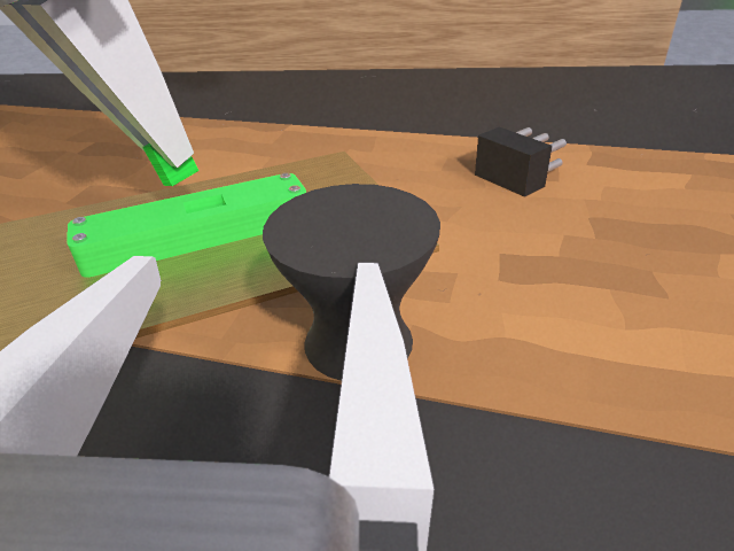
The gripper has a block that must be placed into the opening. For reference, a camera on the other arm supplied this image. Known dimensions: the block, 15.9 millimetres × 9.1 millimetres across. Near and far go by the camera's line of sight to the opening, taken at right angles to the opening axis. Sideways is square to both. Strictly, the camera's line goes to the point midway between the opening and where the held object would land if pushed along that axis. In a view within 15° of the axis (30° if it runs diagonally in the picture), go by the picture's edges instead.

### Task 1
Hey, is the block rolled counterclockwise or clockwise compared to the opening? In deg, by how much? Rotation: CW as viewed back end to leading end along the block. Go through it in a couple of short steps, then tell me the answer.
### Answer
Across its leading end, its midline runs from (168,186) to (194,170)
Matched to the opening, that would run from (166,185) to (196,171)
So it's rolled about 26° counterclockwise
So: Counterclockwise, 26°
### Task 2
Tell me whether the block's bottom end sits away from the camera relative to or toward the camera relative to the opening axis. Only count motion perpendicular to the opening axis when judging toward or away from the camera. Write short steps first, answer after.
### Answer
Leading end at (181,178), opening at (204,203)
Gap along the axis ≈ 10.4 mm
Pushed straight in, it lands at (186,197)
Its miss has a component of 9.6 px away from the camera
Scale that way ≈ 0.93 px/mm
Offset = 9.6 / 0.93 = 10.3 mm
So: Away
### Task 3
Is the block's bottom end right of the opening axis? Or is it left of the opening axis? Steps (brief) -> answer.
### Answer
Leading end at (181,178), opening at (204,203)
Gap along the axis ≈ 10.4 mm
Pushed straight in, it lands at (186,197)
Its miss has a component of 15.8 px left
Scale that way ≈ 2.1 px/mm
Offset = 15.8 / 2.1 = 7.5 mm
So: Left
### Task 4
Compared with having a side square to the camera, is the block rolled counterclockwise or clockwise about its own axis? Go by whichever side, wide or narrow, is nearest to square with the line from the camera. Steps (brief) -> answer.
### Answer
Across its leading end, its midline runs from (168,186) to (194,170)
Square to the camera, that would run from (166,185) to (196,171)
So it's rolled about 24° counterclockwise
So: Counterclockwise
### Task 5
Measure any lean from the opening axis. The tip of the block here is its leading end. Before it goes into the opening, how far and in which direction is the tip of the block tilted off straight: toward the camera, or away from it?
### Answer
11° toward the camera
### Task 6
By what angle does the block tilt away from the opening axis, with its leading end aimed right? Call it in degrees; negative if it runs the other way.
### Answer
14
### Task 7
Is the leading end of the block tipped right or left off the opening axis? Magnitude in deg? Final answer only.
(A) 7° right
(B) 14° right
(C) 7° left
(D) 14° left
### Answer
B
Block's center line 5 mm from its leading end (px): (176,169)
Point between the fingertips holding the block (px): (174,158)
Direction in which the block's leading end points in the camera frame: [0.32, 0.81, 0.49]
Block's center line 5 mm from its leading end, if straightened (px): (179,169)
